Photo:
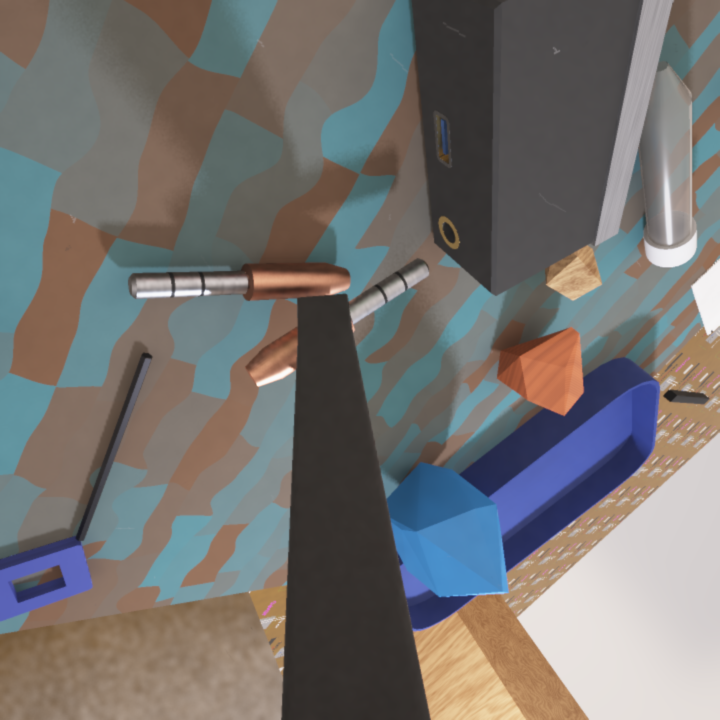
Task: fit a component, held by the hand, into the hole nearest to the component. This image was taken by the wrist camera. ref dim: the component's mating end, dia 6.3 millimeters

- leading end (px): (424, 265)
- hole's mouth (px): (448, 232)
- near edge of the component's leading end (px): (427, 264)
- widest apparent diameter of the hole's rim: 23 px
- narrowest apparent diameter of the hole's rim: 10 px
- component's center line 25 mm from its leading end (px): (358, 308)
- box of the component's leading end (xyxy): [419, 259, 429, 272]
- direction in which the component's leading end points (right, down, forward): [0.81, -0.54, 0.24]
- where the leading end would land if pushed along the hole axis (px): (455, 249)
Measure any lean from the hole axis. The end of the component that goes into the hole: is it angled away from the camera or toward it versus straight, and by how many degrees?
Away from the camera, 4°
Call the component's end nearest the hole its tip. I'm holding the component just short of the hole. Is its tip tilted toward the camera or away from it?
Away from the camera.
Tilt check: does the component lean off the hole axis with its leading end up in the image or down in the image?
up
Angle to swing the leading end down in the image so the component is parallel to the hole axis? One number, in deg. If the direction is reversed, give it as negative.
4
